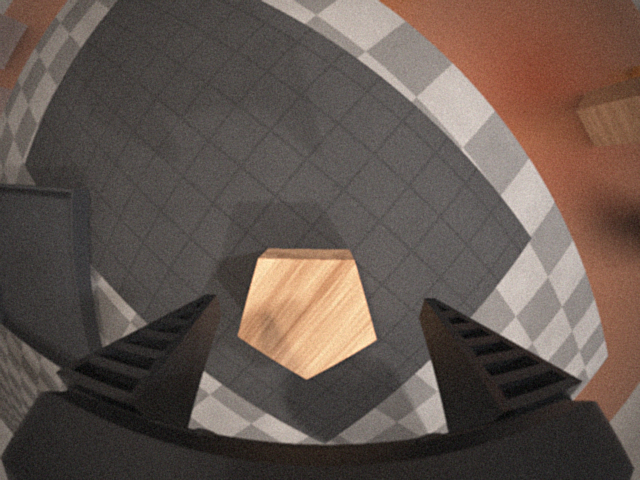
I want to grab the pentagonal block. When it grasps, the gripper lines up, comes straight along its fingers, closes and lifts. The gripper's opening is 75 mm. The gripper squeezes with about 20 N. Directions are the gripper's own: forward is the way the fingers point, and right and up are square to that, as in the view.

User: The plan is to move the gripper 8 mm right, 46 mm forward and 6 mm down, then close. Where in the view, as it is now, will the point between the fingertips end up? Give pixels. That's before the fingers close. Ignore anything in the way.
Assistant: (336, 261)

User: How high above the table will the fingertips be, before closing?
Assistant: 15 mm

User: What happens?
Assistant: A finger hits the pentagonal block on the way in.

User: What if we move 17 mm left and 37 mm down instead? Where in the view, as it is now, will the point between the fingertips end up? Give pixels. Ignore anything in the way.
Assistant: (280, 371)

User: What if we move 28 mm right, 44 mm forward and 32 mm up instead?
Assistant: (383, 191)

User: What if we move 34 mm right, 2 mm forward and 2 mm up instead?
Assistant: (411, 301)

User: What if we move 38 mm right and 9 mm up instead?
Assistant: (427, 289)
